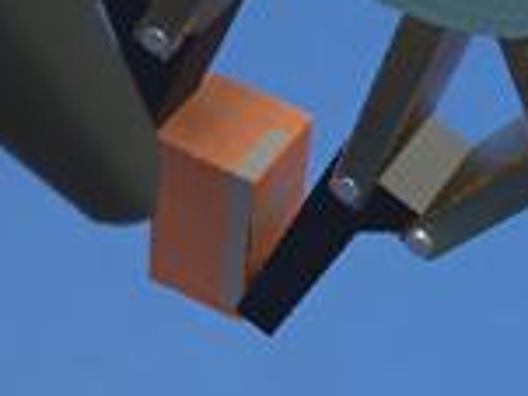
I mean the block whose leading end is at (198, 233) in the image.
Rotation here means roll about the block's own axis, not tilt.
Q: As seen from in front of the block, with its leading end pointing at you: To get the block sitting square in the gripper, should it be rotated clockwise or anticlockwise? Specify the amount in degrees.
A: 19° clockwise
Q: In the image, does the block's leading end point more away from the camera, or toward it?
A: Toward
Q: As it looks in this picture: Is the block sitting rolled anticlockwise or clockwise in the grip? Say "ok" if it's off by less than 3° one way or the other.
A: Anticlockwise
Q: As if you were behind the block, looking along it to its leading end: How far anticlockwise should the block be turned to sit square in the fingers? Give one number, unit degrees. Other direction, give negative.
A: 19
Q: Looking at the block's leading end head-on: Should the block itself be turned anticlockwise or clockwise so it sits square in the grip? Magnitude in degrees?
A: 19° clockwise
